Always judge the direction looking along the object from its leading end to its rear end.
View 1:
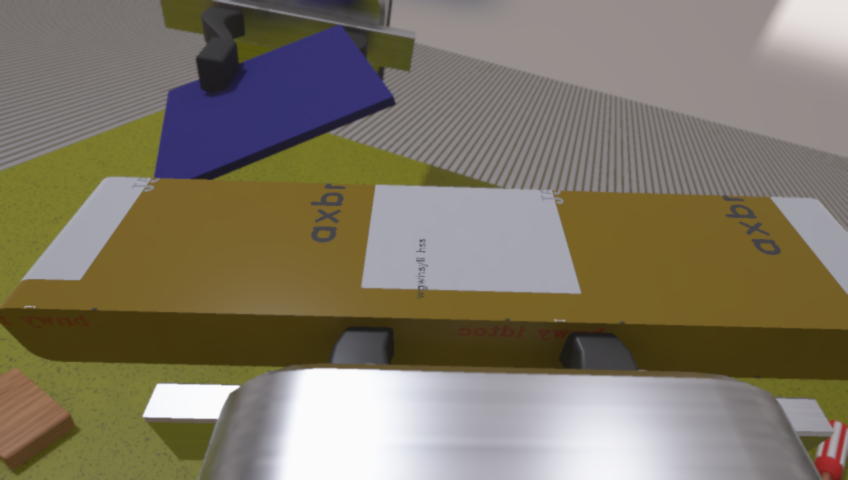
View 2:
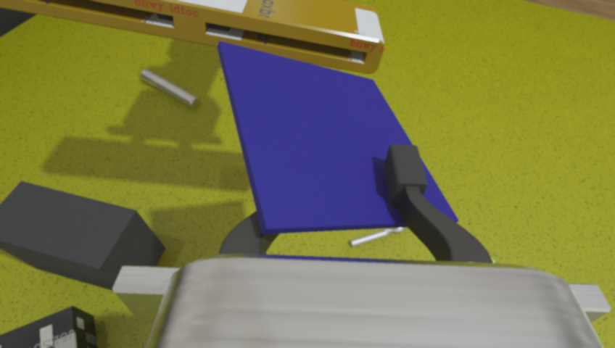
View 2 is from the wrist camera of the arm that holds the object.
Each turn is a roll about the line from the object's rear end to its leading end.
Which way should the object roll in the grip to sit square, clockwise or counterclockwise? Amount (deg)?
clockwise, 26°

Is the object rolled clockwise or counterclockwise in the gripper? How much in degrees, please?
counterclockwise, 26°
